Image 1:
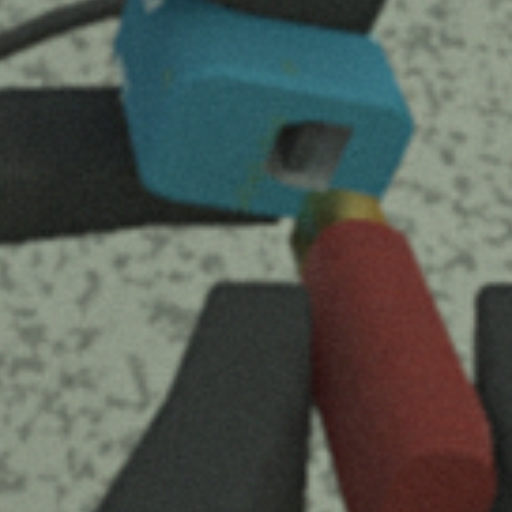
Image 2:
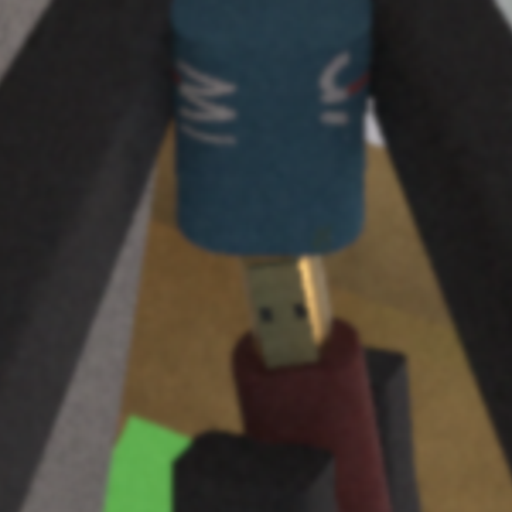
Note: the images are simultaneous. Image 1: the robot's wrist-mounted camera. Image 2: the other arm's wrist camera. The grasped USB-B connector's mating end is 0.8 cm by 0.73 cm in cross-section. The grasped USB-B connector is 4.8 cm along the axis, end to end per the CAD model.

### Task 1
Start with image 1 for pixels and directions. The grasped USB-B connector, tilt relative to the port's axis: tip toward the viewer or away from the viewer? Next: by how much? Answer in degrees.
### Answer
away, 12°
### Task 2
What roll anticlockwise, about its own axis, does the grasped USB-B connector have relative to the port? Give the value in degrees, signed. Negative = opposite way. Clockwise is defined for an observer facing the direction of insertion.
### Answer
0
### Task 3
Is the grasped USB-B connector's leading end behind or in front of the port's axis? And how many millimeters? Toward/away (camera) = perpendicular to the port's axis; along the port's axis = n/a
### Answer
behind, 0.3 mm
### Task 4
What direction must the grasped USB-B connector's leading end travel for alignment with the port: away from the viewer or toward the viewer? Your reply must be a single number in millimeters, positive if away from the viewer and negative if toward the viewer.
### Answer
-0.3
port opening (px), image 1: (306, 153)
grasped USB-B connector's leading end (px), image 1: (330, 222)
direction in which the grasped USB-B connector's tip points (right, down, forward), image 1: [-0.21, -0.44, 0.87]
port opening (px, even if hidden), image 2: (278, 155)
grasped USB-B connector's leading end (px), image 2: (275, 244)
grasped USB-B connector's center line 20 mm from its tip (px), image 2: (306, 410)
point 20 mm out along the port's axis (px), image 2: (277, 313)
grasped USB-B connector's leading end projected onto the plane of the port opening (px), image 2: (275, 154)
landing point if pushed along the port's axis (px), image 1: (306, 156)
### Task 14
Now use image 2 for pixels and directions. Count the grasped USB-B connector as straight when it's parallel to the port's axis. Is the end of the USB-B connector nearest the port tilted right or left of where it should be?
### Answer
left
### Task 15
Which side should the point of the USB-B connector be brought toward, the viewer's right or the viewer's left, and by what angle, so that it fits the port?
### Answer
The viewer's right, 10°
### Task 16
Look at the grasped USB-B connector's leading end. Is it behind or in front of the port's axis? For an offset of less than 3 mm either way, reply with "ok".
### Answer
ok
